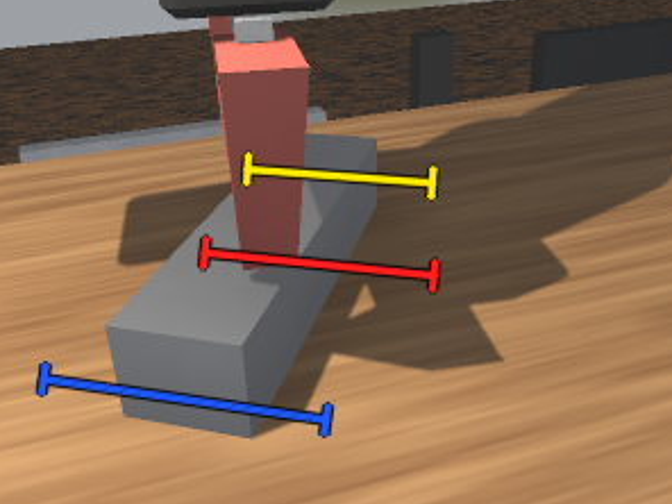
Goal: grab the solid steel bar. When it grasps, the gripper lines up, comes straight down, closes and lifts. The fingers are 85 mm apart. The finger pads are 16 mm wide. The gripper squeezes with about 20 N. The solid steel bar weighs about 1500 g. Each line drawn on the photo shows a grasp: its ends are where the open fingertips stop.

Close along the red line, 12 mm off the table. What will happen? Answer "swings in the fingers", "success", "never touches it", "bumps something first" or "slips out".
success
